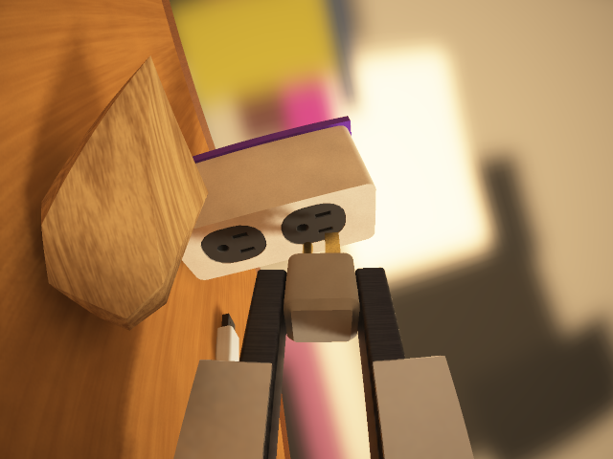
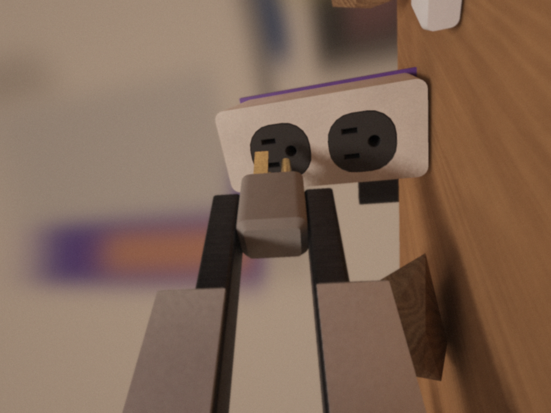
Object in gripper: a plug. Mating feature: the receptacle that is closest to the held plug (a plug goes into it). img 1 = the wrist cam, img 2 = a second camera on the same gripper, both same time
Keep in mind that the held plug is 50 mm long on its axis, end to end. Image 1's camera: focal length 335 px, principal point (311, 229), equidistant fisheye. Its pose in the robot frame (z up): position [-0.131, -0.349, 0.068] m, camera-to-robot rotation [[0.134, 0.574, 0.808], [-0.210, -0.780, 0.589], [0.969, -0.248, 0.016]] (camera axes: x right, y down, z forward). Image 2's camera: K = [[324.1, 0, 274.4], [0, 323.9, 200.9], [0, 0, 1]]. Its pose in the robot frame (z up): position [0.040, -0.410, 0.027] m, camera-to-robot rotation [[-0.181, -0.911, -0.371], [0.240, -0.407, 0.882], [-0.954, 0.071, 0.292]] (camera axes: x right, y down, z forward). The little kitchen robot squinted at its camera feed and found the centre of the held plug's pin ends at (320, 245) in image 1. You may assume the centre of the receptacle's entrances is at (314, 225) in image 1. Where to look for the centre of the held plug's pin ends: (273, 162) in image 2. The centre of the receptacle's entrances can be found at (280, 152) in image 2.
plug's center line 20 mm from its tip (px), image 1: (321, 272)
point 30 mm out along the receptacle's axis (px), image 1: (328, 277)
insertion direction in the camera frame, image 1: [-0.21, -0.78, 0.59]
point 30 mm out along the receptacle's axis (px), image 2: (264, 171)
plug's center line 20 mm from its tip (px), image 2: (273, 190)
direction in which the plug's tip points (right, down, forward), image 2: [0.00, -0.70, 0.71]
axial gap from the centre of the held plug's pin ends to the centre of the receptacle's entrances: 13.0 mm
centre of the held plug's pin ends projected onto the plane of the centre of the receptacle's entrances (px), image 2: (279, 154)
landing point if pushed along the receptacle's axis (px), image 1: (314, 223)
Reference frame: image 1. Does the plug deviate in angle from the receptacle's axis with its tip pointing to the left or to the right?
right
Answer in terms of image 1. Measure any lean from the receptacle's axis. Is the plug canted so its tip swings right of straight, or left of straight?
Right
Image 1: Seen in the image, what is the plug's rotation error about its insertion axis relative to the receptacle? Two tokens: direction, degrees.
clockwise 8
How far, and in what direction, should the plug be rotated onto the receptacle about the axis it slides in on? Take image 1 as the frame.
8 degrees counterclockwise
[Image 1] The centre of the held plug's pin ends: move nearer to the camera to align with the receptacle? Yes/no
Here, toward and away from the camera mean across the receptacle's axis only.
no
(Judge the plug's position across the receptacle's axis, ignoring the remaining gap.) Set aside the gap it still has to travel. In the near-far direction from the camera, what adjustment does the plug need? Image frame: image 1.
Move it farther from the camera.
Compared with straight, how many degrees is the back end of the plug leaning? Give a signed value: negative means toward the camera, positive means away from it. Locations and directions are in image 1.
-23°
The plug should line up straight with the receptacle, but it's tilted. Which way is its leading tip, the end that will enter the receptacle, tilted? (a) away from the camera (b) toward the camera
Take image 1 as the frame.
a
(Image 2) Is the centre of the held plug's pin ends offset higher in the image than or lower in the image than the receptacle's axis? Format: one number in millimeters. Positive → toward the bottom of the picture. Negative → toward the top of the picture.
1.2
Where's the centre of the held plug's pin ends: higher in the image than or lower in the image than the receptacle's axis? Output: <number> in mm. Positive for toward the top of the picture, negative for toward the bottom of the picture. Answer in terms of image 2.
-1.2
